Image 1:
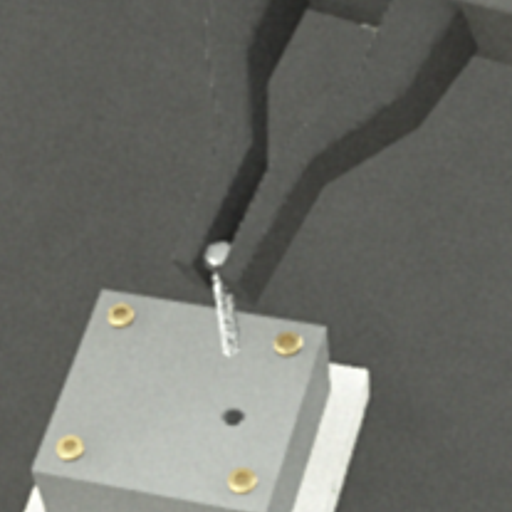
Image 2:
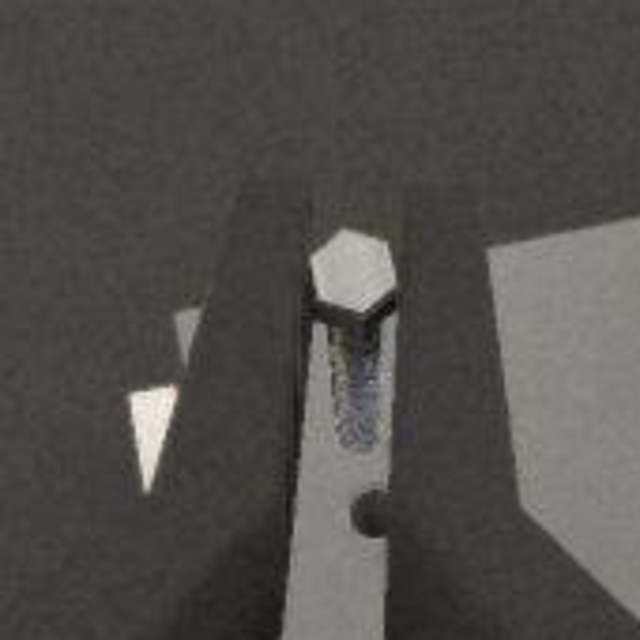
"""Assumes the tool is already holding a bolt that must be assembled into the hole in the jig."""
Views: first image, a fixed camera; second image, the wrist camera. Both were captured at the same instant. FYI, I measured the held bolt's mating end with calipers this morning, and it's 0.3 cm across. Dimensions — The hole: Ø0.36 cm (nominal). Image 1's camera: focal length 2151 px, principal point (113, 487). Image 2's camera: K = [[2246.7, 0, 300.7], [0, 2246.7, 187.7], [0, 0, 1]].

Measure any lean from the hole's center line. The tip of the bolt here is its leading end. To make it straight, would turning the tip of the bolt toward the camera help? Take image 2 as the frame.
Yes
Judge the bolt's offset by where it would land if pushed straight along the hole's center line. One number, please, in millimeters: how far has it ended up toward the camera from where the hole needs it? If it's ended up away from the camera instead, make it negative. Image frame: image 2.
+2.7 mm
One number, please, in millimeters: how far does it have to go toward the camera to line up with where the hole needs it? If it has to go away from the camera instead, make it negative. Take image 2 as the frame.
-2.7 mm
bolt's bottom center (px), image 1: (232, 349)
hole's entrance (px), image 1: (233, 415)
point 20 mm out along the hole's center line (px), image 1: (222, 347)
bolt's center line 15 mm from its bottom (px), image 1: (224, 285)
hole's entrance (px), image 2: (375, 511)
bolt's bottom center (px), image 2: (358, 432)
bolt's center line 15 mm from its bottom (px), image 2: (355, 331)
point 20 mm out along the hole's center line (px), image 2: (354, 360)
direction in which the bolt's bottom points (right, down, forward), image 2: [0.03, 0.46, 0.89]
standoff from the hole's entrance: 16.1 mm
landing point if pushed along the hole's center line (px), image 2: (375, 548)
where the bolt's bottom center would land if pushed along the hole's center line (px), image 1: (240, 404)
